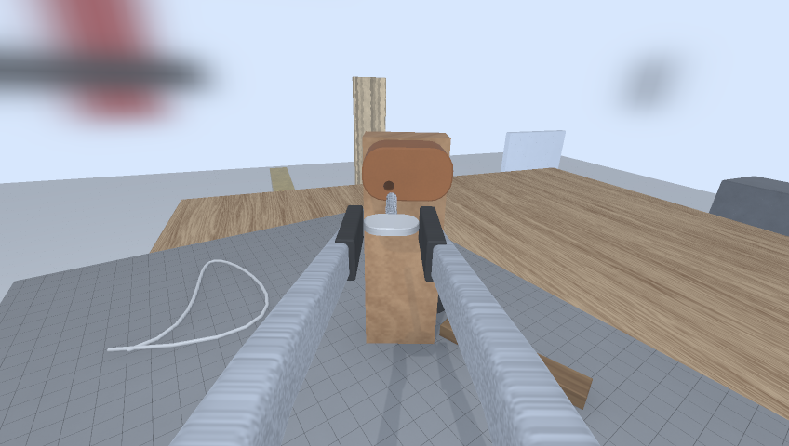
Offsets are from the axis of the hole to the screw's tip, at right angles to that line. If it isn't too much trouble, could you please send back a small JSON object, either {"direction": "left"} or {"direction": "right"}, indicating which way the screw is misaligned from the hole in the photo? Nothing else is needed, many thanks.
{"direction": "right"}

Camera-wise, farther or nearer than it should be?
Farther

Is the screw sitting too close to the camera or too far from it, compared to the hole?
Too far

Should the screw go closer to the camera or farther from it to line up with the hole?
Closer
